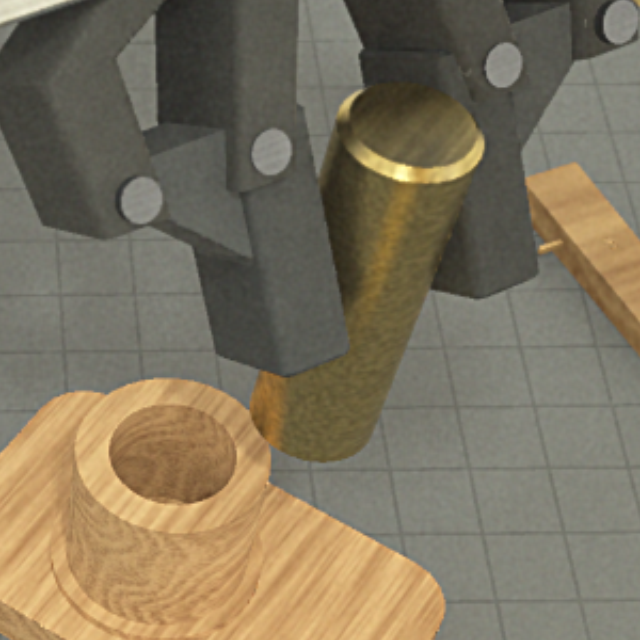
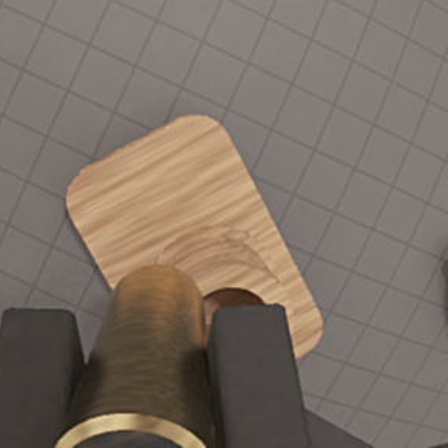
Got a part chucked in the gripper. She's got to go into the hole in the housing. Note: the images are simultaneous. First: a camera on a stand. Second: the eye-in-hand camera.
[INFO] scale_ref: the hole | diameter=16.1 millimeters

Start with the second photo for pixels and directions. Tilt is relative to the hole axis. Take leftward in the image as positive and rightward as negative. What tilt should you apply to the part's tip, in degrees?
4°
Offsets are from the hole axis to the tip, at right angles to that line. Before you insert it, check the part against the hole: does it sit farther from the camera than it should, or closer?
Closer
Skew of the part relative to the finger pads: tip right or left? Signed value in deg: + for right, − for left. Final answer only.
4
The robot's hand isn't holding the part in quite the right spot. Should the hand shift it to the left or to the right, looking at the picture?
It should shift it to the right.
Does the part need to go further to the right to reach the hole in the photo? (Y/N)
Y
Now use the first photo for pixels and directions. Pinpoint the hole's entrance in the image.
(172, 453)
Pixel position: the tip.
(310, 419)
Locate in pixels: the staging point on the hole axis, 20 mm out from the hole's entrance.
(190, 348)
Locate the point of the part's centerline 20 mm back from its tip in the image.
(350, 303)
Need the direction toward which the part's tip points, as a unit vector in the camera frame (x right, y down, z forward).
[-0.06, 0.58, 0.81]
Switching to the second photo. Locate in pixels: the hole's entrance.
(228, 327)
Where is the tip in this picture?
(157, 305)
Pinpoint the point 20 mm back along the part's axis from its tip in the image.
(149, 361)
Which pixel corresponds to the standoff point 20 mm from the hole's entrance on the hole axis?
(248, 378)
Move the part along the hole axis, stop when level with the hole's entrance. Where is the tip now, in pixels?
(155, 287)
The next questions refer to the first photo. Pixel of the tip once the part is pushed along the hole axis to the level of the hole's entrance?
(298, 463)
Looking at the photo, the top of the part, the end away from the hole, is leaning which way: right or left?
right
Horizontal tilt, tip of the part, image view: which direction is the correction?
Right
